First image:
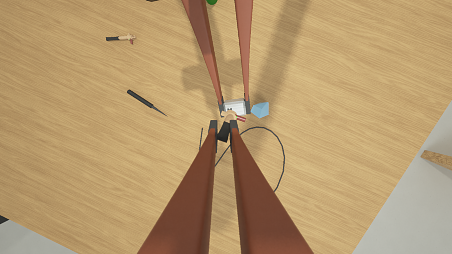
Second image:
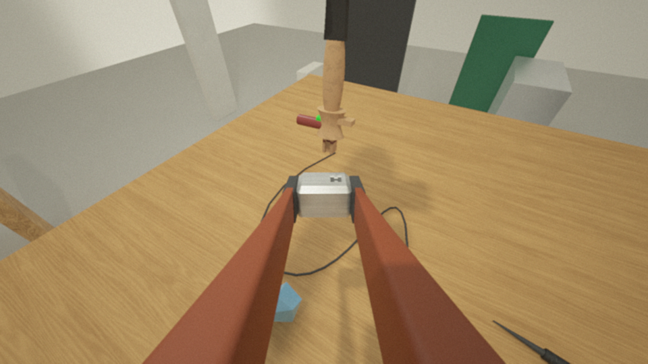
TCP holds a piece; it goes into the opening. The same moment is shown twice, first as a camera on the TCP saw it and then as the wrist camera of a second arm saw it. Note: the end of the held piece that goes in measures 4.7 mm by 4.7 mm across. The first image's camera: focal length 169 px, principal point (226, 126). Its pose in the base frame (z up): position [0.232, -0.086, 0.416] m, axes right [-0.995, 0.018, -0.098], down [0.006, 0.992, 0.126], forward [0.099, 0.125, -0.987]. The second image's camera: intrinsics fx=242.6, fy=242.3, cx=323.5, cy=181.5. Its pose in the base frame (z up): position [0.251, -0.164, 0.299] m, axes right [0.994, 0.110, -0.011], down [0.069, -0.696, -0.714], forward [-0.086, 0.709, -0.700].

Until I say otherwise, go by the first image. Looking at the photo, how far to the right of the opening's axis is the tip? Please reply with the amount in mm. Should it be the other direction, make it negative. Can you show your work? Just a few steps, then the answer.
Tip at (231, 112), opening at (229, 110)
Gap along the axis ≈ 14.8 mm
Pushed straight in, it lands at (232, 108)
Its miss has a component of 2.4 px to the right
Scale that way ≈ 0.87 px/mm
Offset = 2.4 / 0.87 = 2.8 mm
Answer: 2.8

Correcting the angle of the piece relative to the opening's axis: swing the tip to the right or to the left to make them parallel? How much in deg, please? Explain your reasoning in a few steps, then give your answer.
Tip at (231, 112)
50 mm back along its center line: (226, 126)
If it were straight, that would be at (229, 131)
The difference has a component of 3.6 px to the left
At about 1.26 px/mm, that's 3.6 / 1.26 = 2.9 mm
Its tail end leans asin(2.9 / 50) = 3° that way, so its tip points to the right
Answer: Left, 3°

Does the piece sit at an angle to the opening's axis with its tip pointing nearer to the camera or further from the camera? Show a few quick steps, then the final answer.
If it were straight, the piece would be seen about 17° from end-on
It's seen about 14° from end-on
Its tail end leans 17 - 14 = 3° nearer to the camera, so its tip points further from the camera
Answer: Further
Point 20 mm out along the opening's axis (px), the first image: (228, 115)
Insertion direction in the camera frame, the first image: [0.07, -0.38, 0.92]
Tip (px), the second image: (329, 151)
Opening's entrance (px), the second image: (336, 179)
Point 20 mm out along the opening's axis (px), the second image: (337, 138)
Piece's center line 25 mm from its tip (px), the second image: (332, 92)
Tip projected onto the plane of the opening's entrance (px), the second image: (329, 180)

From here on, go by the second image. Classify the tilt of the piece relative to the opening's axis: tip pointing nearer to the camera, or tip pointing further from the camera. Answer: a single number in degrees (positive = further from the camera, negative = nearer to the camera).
5

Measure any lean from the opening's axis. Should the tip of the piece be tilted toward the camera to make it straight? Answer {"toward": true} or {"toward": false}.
{"toward": true}
